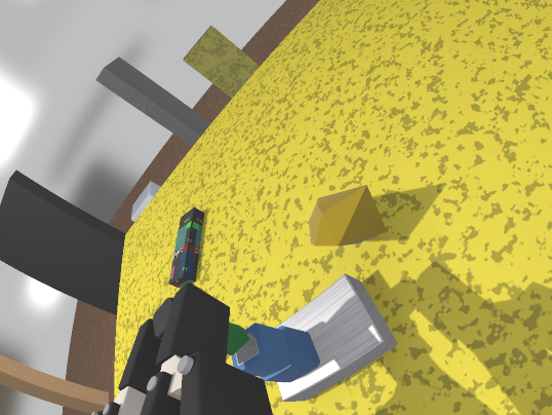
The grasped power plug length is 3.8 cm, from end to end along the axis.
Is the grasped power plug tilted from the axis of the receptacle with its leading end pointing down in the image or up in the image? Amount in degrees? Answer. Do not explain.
down, 1°
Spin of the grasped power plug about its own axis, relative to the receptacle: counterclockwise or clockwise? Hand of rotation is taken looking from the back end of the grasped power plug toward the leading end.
counterclockwise
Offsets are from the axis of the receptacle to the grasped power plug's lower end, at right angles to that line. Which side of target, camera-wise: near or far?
Far.
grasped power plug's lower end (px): (237, 339)
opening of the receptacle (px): (245, 348)
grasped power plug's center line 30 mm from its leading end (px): (180, 322)
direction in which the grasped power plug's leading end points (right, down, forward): [0.71, 0.52, 0.48]
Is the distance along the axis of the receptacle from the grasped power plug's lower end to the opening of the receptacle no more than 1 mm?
no
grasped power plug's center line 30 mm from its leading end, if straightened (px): (180, 323)
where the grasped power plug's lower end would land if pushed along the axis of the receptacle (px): (242, 340)
